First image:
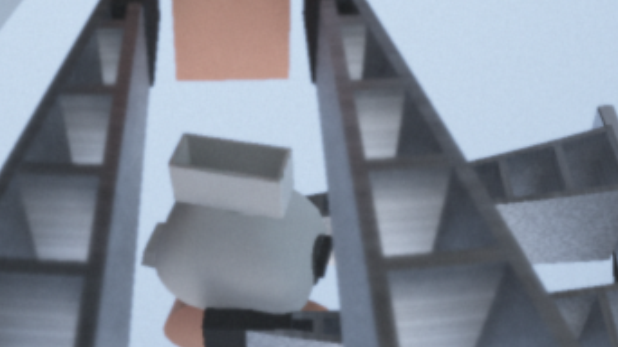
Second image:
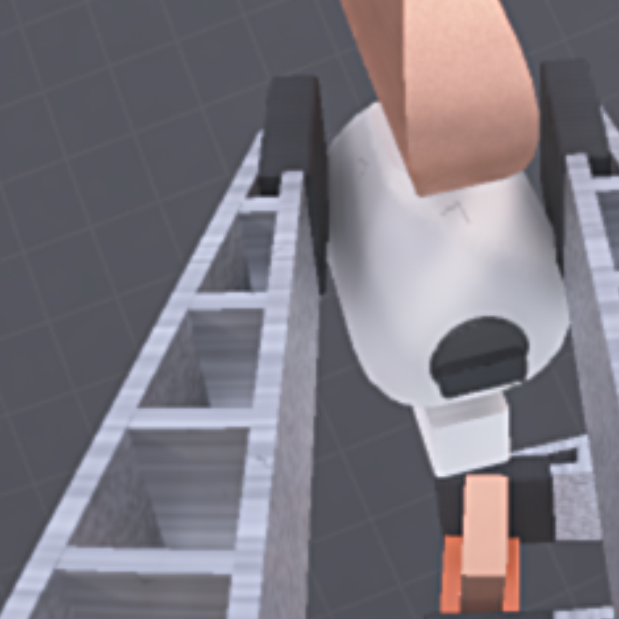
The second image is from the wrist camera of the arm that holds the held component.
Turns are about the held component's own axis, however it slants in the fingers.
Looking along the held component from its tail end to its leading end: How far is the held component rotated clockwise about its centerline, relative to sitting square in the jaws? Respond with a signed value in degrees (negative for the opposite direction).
-13
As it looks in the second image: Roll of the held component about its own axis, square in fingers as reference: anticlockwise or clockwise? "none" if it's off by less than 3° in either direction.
Anticlockwise
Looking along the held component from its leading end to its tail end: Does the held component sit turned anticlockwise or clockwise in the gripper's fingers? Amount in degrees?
13° clockwise
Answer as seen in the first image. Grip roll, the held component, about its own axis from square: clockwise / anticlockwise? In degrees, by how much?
13° clockwise
